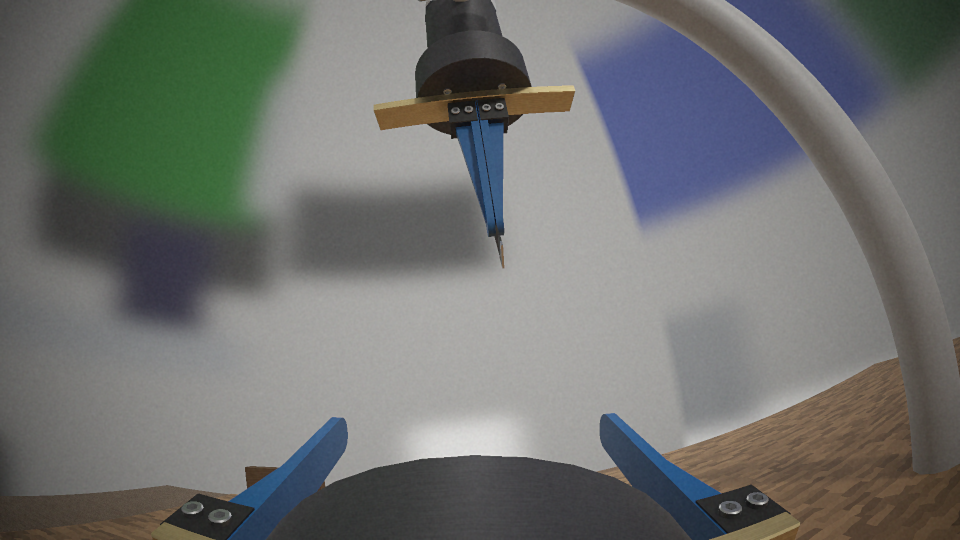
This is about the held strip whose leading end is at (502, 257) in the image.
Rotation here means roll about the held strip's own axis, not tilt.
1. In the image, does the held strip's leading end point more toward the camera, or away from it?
toward
